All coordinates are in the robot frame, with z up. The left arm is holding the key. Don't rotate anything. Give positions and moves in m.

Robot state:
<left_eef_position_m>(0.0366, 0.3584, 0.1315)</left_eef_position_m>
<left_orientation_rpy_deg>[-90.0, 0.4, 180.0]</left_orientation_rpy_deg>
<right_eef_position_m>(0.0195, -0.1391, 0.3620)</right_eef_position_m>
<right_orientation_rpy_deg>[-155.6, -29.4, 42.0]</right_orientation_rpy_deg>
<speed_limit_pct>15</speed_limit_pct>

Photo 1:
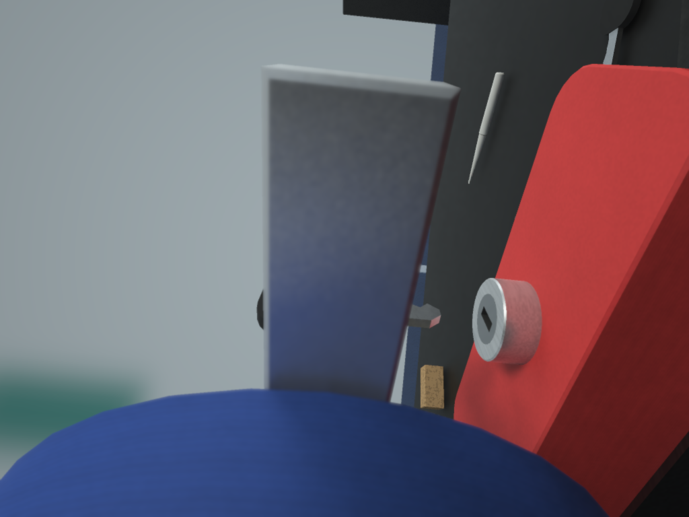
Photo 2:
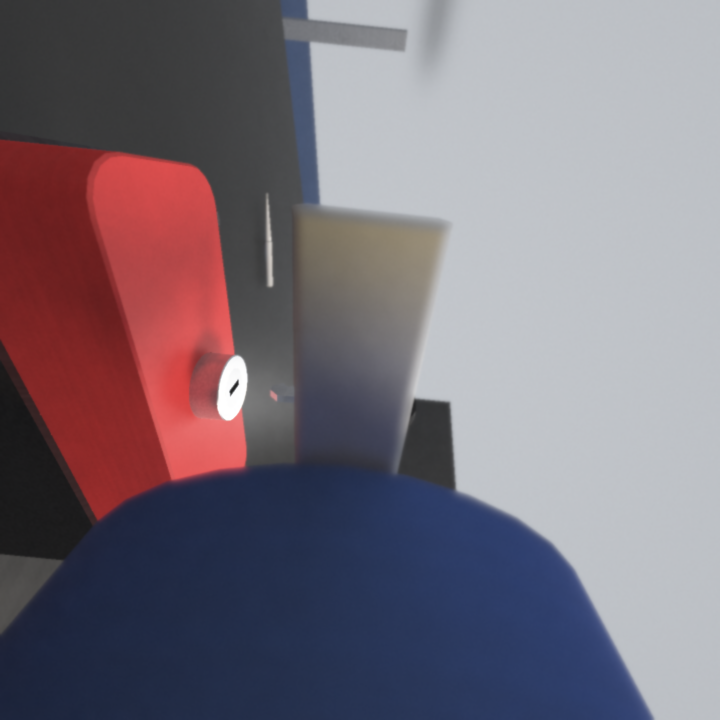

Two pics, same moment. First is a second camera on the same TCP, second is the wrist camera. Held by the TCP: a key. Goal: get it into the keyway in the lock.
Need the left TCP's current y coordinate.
0.3584

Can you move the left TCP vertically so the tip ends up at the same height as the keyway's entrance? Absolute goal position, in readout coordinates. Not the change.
(0.0366, 0.3584, 0.1185)
